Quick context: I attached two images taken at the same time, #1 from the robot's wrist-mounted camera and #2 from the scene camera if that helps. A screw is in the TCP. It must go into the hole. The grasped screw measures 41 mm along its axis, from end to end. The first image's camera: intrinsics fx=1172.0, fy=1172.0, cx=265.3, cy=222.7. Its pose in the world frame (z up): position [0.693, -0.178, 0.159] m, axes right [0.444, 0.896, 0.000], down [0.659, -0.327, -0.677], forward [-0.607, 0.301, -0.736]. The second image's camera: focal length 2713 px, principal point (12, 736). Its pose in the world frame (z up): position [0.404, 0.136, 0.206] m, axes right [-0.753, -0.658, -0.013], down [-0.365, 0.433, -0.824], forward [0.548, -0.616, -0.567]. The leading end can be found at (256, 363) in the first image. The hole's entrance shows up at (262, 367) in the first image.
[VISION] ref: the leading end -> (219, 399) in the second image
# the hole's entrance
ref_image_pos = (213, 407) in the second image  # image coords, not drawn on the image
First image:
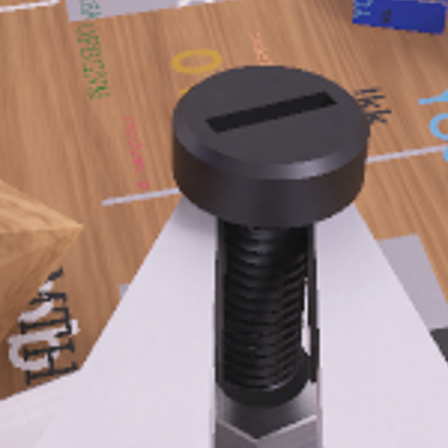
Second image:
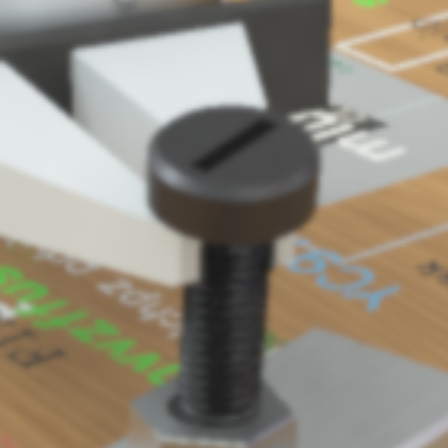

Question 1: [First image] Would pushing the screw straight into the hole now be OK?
Not yet. Tilt the screw's rear end 3° to the left and 9° nearer to the camera, pivoting on its leading end. Shift the screw 0.8 mm to the right. Then push it straight in.
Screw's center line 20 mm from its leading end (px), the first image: (263, 250)
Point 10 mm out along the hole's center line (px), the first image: (262, 322)
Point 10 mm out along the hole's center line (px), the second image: (215, 342)
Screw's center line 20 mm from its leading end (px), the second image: (226, 279)
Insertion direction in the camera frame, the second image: [0.01, 0.82, 0.57]
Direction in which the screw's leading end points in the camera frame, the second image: [0.00, 0.72, 0.69]
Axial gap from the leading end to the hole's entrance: 1.0 mm
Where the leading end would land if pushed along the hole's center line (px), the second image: (218, 406)
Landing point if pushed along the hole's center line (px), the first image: (256, 367)
